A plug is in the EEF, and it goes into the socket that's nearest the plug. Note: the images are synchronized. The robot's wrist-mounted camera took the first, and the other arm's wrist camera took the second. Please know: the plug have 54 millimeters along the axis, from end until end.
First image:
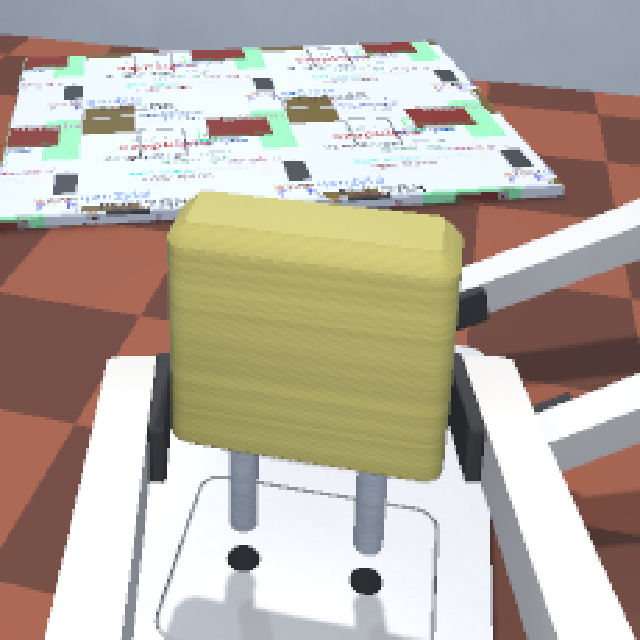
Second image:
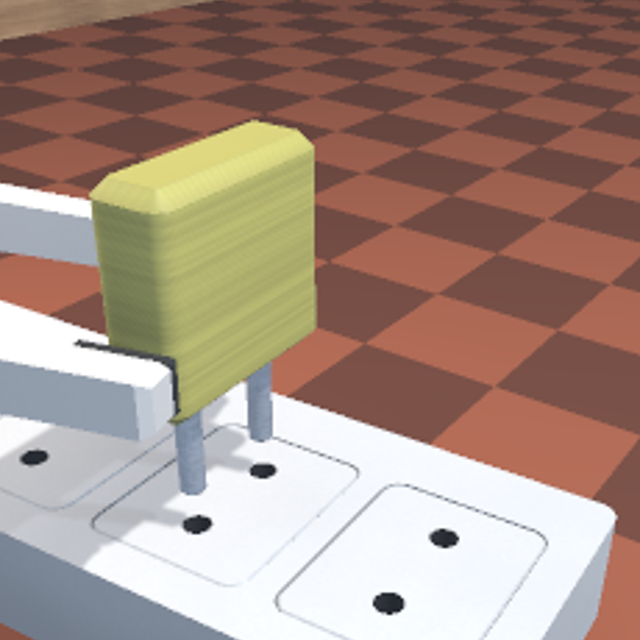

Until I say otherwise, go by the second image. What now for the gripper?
It's lined up and straight, so push it straight in.

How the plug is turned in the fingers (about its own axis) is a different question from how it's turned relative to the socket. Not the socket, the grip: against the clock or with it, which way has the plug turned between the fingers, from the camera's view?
with
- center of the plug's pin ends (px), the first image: (304, 534)
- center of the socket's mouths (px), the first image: (303, 569)
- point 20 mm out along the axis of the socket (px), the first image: (307, 466)
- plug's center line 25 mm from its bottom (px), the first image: (309, 400)
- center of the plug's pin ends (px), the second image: (228, 462)
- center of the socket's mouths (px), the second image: (231, 496)
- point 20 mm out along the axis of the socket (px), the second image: (226, 399)
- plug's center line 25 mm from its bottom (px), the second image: (220, 333)
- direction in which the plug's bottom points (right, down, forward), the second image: [-0.05, 0.85, 0.53]
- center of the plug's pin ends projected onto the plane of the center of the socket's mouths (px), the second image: (230, 496)
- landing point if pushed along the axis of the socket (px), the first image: (303, 570)
